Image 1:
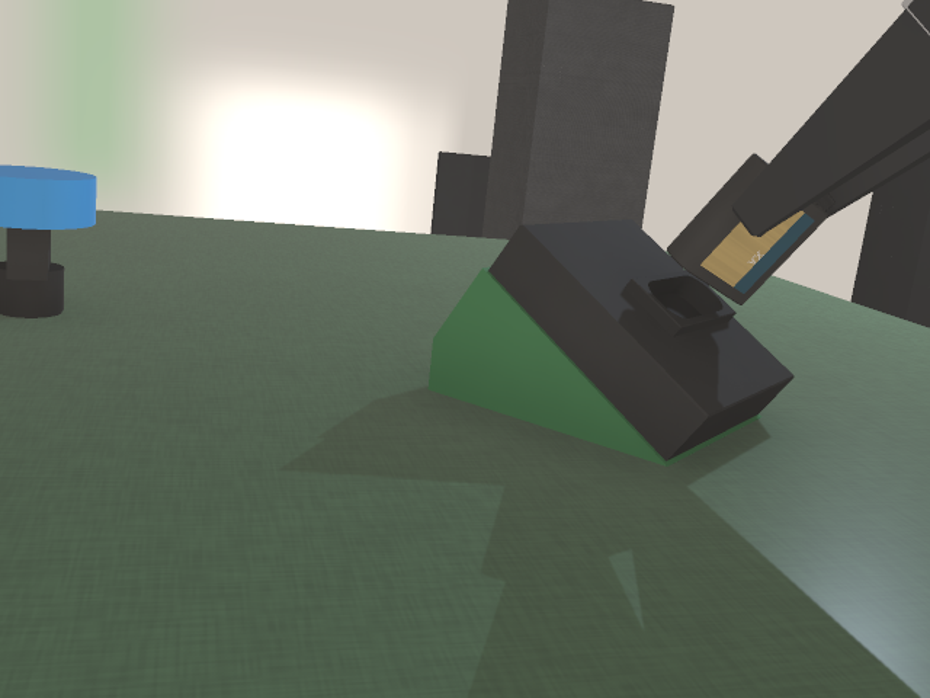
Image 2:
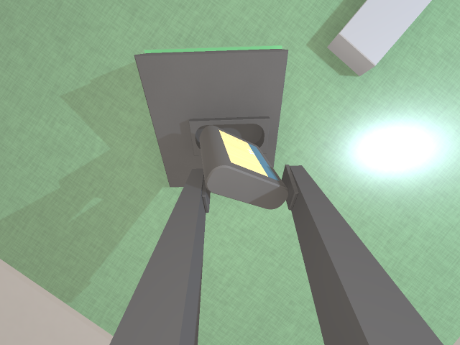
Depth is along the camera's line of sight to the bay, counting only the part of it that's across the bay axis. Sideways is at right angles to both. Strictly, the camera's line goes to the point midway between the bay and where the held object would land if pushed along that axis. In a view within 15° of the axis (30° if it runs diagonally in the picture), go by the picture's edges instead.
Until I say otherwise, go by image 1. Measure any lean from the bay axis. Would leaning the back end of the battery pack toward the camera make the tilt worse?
No

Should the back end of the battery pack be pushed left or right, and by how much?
Left, 3°

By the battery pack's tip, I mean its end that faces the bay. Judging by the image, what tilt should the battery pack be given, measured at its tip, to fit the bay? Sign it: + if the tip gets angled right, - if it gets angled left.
3°
